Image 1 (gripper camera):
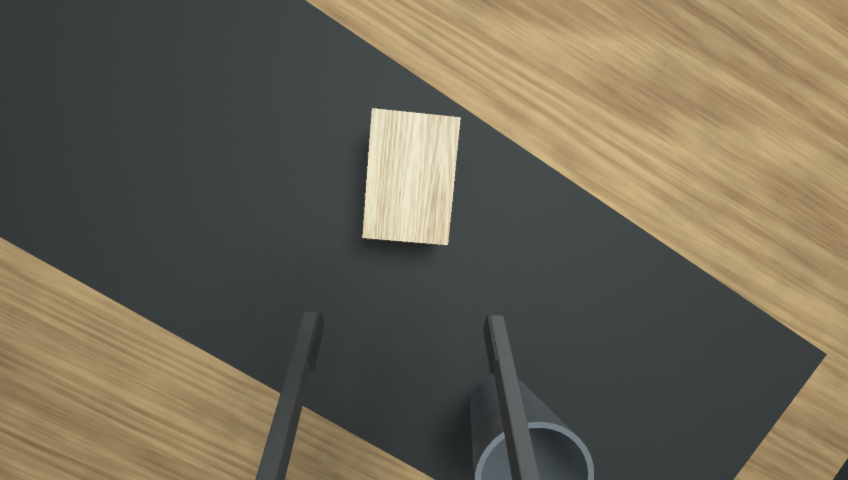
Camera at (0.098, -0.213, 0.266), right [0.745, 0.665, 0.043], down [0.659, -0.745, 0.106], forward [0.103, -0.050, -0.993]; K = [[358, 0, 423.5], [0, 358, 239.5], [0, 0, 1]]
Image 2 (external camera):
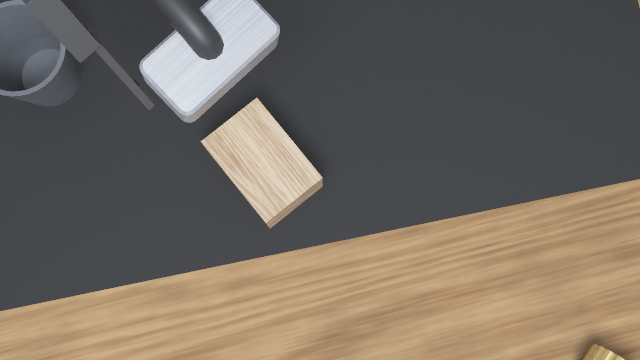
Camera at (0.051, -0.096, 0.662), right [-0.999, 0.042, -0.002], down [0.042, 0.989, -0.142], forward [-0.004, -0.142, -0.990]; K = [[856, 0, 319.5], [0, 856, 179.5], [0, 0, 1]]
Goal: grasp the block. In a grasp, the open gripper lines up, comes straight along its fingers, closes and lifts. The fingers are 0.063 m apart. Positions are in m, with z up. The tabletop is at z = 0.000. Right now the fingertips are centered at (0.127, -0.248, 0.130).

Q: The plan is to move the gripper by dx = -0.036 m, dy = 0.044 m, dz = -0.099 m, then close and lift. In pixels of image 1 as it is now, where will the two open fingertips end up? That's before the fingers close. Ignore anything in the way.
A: (361, 182) and (458, 186)

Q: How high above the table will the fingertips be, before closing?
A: 0.031 m

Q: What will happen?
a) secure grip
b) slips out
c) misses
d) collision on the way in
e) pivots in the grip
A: a

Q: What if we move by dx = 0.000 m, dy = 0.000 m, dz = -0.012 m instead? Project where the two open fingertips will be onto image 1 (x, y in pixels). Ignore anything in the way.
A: (330, 308) and (479, 311)

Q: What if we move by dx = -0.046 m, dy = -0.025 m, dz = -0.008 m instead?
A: (197, 284) and (355, 288)

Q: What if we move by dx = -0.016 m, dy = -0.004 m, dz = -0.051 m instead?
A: (318, 273) and (437, 276)

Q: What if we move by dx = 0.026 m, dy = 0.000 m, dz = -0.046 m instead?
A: (382, 321) and (502, 323)
